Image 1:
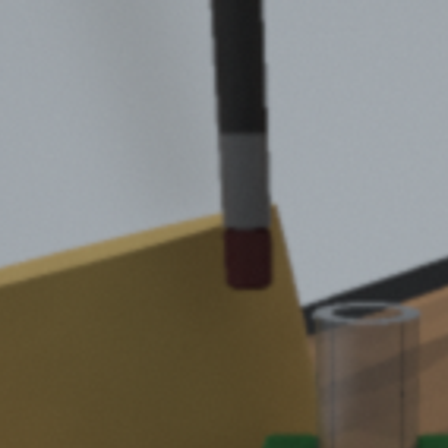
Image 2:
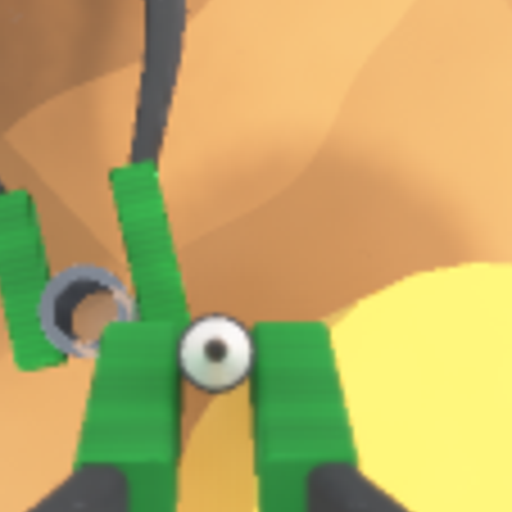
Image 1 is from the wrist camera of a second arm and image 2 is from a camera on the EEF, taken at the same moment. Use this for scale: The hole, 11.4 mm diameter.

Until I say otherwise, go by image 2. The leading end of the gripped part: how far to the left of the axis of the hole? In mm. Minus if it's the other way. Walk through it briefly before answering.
Leading end at [216, 371], hole at [85, 311]
Gap along the axis ≈ 1.3 mm
Pushed straight in, it lands at [216, 371]
Its miss has a component of 131.0 px right
Scale that way ≈ 5.67 px/mm
Offset = 131.0 / 5.67 = 23.1 mm
So: -23.1
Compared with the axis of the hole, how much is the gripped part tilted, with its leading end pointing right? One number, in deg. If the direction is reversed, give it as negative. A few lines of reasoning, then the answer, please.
Leading end at [216, 371]
50 mm back along its center line: [216, 364]
If it were straight, that would be at [216, 364]
The difference has a component of 0.0 px left
At about 7.38 px/mm, that's 0.0 / 7.38 = 0.0 mm
Its rear end leans asin(0.0 / 50) = 0° that way
So: 0
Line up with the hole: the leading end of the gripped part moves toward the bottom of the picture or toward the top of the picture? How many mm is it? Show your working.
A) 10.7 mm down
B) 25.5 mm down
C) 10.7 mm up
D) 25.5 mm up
Leading end at [216, 371], hole at [85, 311]
Gap along the axis ≈ 1.3 mm
Pushed straight in, it lands at [216, 371]
Its miss has a component of 60.4 px toward the bottom of the picture
Scale that way ≈ 5.66 px/mm
Offset = 60.4 / 5.66 = 10.7 mm
So: C
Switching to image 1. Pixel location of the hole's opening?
[367, 312]
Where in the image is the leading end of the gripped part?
[250, 287]
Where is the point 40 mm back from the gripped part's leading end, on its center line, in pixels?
[238, 30]
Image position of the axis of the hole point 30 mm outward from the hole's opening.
[367, 104]
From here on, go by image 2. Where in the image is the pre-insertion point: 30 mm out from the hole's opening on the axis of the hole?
[64, 297]
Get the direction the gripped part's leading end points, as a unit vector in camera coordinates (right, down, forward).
[-0.01, 0.04, 1.00]
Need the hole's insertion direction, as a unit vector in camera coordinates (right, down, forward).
[-0.01, 0.04, 1.00]
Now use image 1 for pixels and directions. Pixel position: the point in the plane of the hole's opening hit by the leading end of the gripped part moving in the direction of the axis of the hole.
[250, 295]
